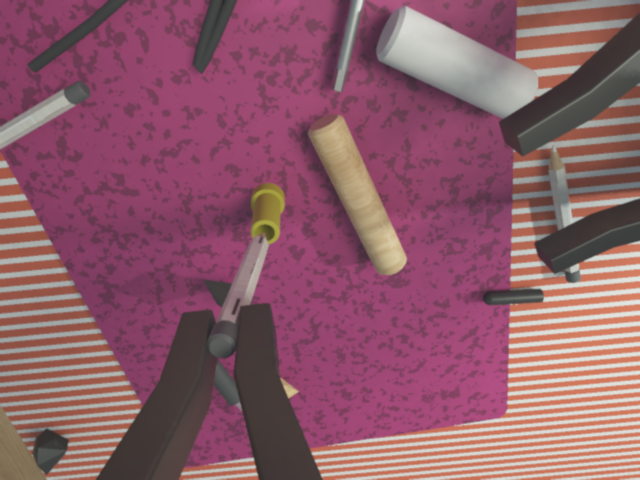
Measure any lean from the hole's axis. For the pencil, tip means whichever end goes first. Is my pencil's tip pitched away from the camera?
Yes.
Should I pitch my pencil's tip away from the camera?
No.
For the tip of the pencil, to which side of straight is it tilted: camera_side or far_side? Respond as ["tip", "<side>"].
["tip", "far_side"]
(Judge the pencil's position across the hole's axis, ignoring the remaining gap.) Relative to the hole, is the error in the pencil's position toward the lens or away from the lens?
Toward the lens
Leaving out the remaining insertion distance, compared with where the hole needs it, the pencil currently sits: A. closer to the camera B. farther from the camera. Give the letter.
A
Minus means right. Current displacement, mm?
0.8 mm
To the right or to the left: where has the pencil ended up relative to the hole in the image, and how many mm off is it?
To the left, 0.8 mm
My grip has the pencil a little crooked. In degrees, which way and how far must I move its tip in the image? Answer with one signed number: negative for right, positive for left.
6°
